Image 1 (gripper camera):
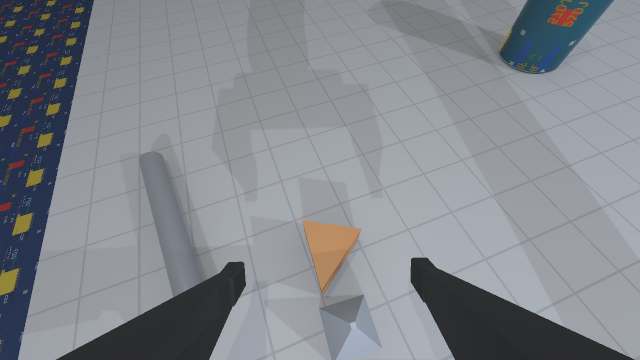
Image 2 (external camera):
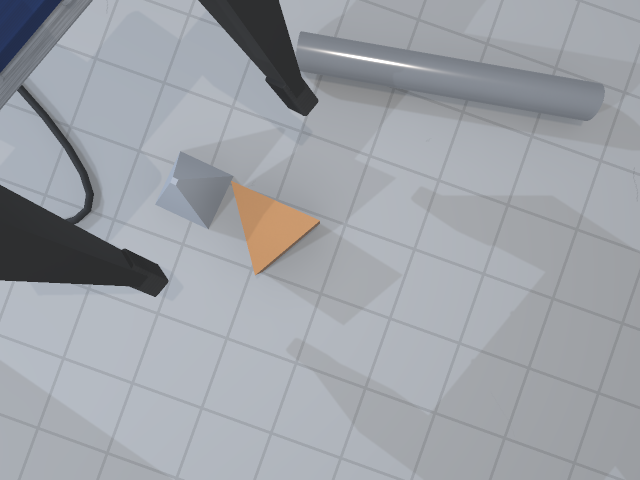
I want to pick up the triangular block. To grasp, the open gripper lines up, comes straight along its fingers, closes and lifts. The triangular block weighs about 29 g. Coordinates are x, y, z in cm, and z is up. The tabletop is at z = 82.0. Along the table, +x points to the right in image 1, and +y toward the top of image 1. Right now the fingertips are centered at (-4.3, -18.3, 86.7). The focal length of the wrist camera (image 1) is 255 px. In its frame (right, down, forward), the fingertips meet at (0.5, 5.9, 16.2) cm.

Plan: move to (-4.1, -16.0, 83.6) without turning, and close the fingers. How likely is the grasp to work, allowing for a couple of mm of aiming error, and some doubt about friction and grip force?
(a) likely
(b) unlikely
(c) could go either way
a
